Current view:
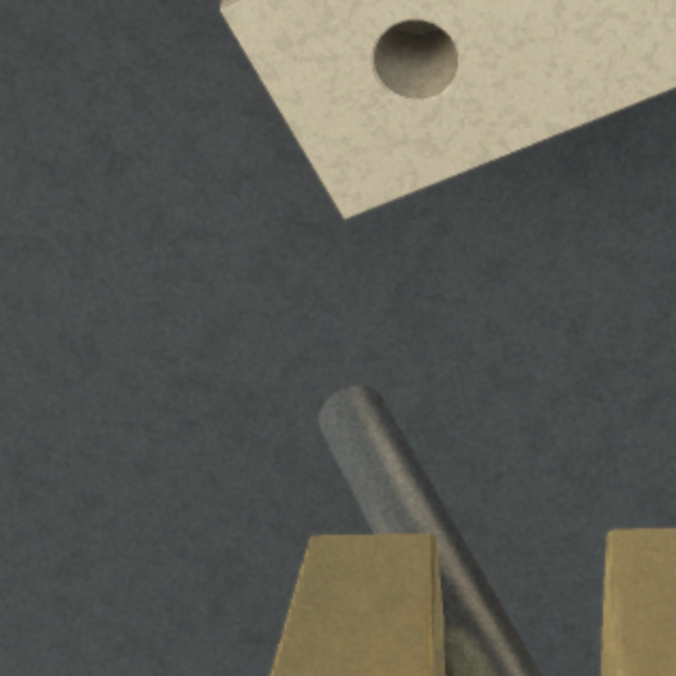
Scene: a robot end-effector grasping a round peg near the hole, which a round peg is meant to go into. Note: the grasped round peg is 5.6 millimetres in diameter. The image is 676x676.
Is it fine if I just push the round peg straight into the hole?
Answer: Not yet. Tilt the round peg's rear end 20° left and 6° to the far side, pivoting on its tip. Move the round peg 3.7 mm right and 25.1 mm to the near side. Then push it straight in.
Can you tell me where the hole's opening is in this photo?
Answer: (416, 61)
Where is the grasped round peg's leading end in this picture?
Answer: (352, 414)
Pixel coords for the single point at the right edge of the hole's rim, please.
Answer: (458, 65)
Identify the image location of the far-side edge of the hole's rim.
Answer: (414, 100)
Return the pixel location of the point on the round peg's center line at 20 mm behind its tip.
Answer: (437, 571)
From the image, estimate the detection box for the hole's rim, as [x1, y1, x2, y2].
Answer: [374, 21, 458, 100]
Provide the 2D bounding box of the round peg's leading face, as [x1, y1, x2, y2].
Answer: [319, 385, 385, 443]
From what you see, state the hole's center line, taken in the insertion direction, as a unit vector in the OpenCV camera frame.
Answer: [-0.03, -0.74, 0.68]
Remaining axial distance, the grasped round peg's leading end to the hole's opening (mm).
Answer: 10.9 mm
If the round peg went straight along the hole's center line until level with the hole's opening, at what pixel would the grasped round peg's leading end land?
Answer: (357, 331)
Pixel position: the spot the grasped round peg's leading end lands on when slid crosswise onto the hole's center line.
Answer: (414, 140)
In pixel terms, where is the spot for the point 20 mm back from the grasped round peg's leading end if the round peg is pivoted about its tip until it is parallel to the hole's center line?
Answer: (341, 598)
